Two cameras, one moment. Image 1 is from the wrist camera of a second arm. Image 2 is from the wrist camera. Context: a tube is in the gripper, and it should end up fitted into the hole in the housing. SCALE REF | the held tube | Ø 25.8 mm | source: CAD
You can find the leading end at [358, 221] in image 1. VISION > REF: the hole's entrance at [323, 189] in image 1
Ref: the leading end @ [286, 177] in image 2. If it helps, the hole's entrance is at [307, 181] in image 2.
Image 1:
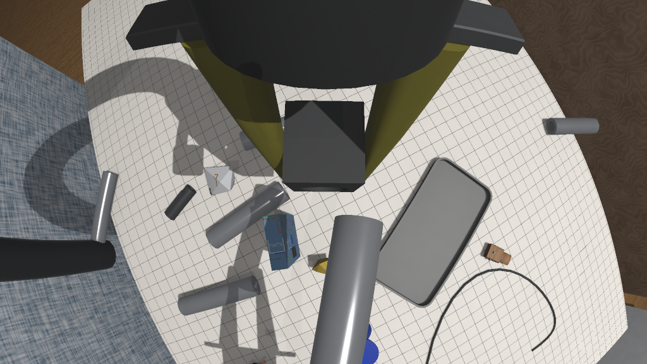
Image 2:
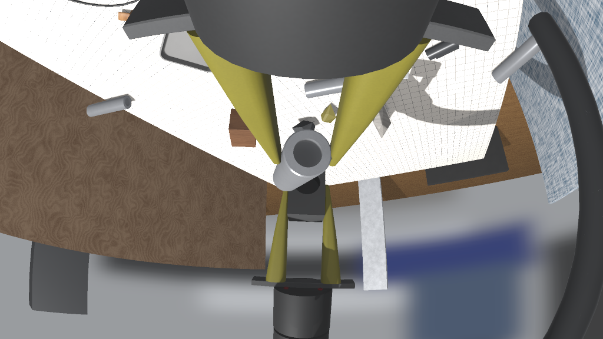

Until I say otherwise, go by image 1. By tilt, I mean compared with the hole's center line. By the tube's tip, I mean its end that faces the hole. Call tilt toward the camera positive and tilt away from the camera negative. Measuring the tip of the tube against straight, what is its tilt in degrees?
-13.2°

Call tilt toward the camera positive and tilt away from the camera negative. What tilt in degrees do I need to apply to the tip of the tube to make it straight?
+13.2°

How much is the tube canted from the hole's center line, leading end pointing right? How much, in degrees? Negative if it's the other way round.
8.1

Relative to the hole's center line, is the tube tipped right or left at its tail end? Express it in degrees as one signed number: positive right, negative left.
-8.1

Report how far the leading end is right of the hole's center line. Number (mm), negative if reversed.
18.8

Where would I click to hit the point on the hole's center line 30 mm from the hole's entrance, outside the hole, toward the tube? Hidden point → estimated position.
[323, 245]

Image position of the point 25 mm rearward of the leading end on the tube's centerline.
[352, 268]

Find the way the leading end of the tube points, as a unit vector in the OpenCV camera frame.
[0.16, -0.93, 0.32]

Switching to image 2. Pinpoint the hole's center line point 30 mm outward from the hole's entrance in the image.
[307, 170]

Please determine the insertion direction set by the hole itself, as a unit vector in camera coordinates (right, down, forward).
[0.00, 0.36, 0.93]

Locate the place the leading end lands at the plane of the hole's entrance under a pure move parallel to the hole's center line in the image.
[287, 183]

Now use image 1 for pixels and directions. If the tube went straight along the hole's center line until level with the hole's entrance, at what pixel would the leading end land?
[359, 189]

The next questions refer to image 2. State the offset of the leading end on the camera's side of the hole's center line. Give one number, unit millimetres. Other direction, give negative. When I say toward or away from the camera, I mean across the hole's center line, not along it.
1.1

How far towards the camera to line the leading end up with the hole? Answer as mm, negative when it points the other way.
-1.1
